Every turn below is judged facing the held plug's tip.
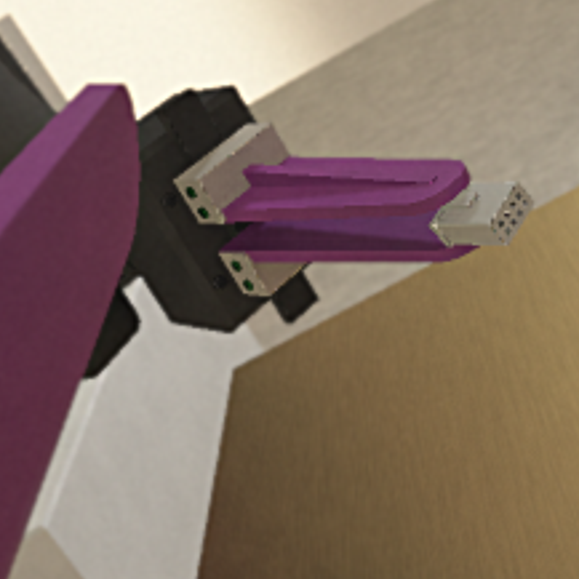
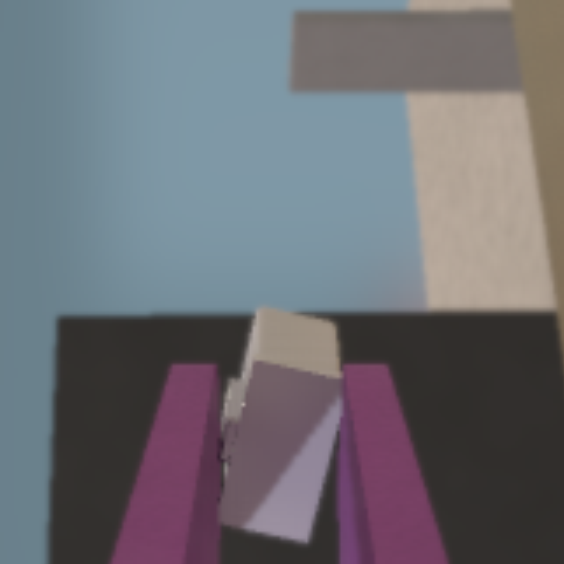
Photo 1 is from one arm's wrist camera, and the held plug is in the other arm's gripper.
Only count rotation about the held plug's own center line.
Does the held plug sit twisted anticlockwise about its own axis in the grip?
Yes
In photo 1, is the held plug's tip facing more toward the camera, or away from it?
Toward
